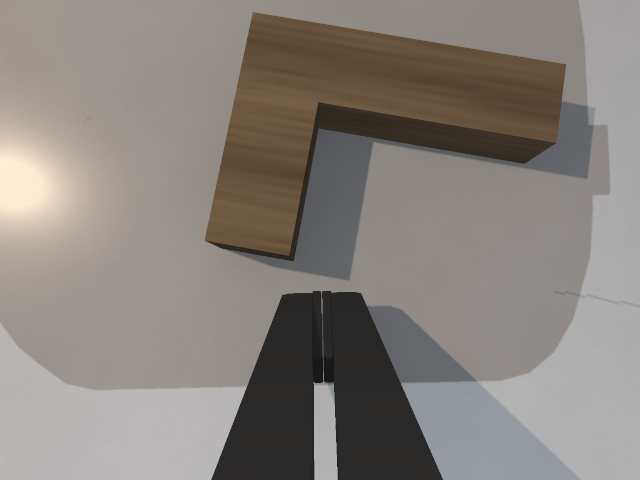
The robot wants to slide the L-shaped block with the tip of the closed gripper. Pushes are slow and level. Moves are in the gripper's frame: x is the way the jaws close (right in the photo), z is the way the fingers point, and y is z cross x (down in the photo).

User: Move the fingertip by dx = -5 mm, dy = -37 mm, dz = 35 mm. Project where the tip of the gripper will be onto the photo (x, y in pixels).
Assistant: [298, 99]

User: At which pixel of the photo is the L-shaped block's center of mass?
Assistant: [354, 120]

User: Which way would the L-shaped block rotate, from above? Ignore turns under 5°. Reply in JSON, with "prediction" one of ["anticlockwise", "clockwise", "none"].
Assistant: {"prediction": "clockwise"}
